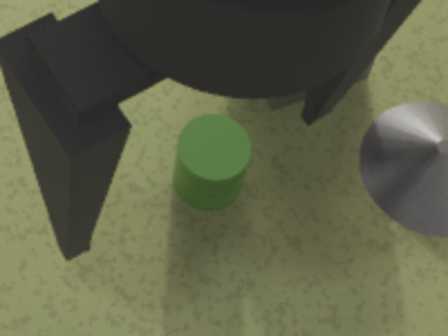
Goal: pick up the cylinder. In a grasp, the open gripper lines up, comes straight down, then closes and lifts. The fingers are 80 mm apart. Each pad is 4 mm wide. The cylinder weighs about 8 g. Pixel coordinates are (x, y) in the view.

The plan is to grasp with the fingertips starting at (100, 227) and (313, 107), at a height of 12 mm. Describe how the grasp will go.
It's held firmly, and lifts cleanly.
